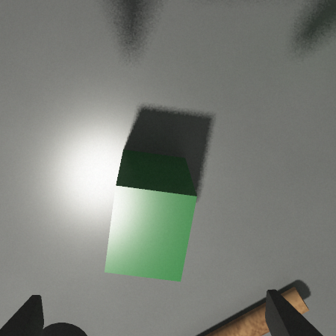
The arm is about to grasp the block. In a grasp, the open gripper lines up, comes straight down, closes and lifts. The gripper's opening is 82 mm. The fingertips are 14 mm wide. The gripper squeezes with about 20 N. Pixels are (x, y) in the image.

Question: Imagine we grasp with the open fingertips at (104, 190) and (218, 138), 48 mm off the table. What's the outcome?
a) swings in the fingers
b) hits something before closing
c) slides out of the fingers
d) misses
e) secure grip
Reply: c
